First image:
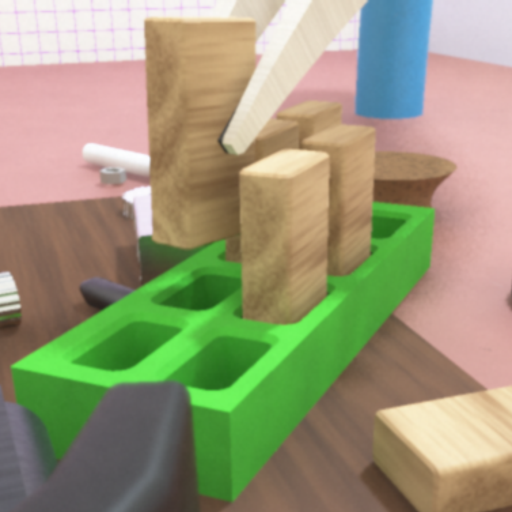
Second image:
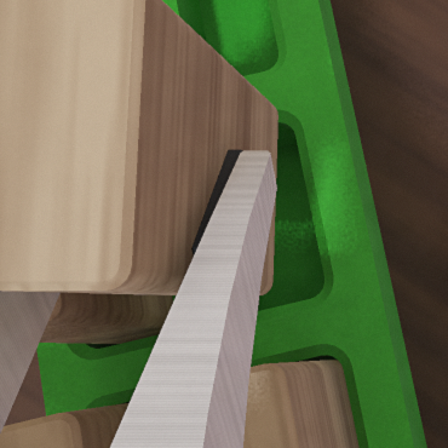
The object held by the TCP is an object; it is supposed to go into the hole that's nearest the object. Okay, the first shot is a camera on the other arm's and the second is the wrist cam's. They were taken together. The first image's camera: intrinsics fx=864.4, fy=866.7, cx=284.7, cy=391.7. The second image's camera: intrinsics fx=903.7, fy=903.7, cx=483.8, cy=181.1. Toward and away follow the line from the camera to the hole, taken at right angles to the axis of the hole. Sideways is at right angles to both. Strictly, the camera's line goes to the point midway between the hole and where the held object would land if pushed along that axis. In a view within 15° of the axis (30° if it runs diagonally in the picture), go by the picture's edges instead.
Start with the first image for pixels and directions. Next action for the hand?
Swing the object's rear end 2° nearer to the camera, pivoting on its leading end. Twist it 13° anticlockwise, as seen from its rear end. Move the object 0.07 cm to the left and 0.09 cm further from the camera. Then push it straight in.
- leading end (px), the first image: (204, 236)
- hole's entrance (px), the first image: (204, 287)
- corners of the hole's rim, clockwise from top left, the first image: (152, 301), (205, 267), (252, 274), (203, 309)
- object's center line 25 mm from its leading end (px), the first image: (203, 152)
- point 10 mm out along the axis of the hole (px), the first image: (203, 256)
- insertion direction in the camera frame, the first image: [0.00, 0.89, 0.46]
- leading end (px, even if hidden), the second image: (229, 198)
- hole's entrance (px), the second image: (261, 214)
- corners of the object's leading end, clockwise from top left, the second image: (191, 107), (274, 107), (268, 290), (183, 290)
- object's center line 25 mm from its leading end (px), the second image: (179, 177)
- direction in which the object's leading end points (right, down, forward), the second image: [0.00, 0.13, 0.99]
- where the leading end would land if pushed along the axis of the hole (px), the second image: (255, 213)
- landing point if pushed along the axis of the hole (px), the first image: (206, 288)
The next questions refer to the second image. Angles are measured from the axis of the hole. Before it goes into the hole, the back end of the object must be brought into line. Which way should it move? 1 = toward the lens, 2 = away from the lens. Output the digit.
2
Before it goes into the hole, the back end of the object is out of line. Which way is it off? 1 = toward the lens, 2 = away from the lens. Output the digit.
1
